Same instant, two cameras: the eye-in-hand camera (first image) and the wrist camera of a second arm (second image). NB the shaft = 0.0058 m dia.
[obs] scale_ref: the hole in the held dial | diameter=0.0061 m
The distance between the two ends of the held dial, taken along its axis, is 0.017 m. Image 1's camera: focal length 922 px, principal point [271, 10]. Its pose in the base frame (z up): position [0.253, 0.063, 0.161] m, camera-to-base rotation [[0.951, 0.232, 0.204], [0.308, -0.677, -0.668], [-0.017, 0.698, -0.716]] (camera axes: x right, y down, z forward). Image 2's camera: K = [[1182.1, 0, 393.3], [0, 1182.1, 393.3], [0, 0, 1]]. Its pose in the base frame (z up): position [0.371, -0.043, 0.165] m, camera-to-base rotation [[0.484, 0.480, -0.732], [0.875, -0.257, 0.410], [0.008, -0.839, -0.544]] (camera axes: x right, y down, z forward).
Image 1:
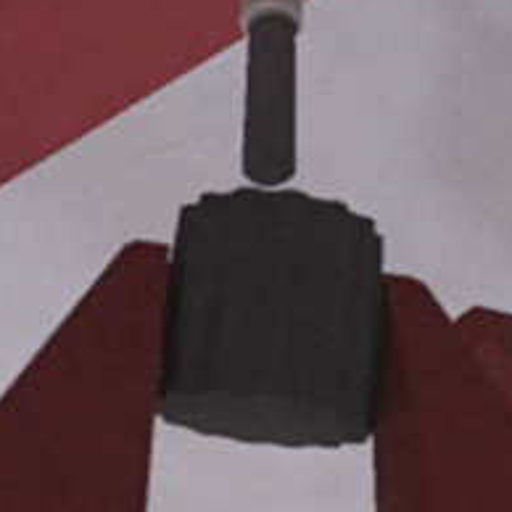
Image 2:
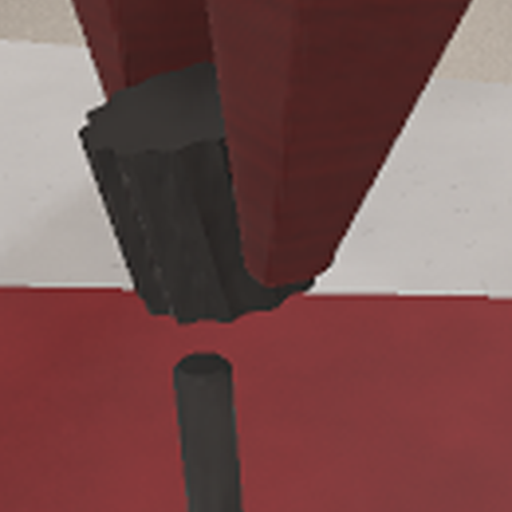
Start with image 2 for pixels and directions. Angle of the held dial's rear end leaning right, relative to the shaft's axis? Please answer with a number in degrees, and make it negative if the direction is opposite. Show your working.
Leading end at [236, 267]
10 mm back along its center line: [208, 172]
If it were straight, that would be at [229, 167]
The difference has a component of 21.9 px left
At about 11.24 px/mm, that's 21.9 / 11.24 = 1.9 mm
Its rear end leans asin(1.9 / 10) = 11° that way, so its leading end points right
Answer: -11
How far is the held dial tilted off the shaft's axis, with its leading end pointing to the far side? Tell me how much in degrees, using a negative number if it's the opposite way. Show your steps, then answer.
If it were straight, the held dial would be seen about 63° from end-on
It's seen about 62° from end-on
Its rear end leans 63 - 62 = 1° to the near side, so its leading end points to the far side
Answer: 1
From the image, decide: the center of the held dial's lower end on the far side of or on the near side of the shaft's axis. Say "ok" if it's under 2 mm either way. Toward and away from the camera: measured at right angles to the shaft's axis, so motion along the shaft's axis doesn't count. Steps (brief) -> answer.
Image 2: leading end at [236, 267], shaft at [201, 363]
Image 1: leading end at [279, 231], shaft at [268, 174]
Let g be the gap along the axis, d the offset away from image 2's camera, and s the offset to the right in image 2
s ≈ 4.1 mm
In image 2 it looks 8.8 mm out along the axis: 0.86 g + 0.52 d - 0.01 s = 8.8
In image 1 it looks 5.1 mm out along the axis: 0.81 g - 0.35 d - 0.47 s = 5.1
Solving: g = 9.3 mm, d = 1.5 mm
Answer: ok
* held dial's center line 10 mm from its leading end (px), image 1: [267, 340]
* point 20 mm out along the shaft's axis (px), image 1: [264, 363]
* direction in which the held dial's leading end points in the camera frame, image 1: [0.11, -0.81, 0.58]
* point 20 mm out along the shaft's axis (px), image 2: [183, 169]
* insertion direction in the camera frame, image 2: [-0.01, 0.84, 0.54]
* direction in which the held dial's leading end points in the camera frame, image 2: [0.18, 0.79, 0.59]
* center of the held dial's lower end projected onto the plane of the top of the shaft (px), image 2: [242, 352]
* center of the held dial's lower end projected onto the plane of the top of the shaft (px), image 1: [280, 150]
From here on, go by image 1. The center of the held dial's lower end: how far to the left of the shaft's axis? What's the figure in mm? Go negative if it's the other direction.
-1.2
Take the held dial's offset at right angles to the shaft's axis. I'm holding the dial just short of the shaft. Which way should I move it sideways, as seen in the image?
Left.
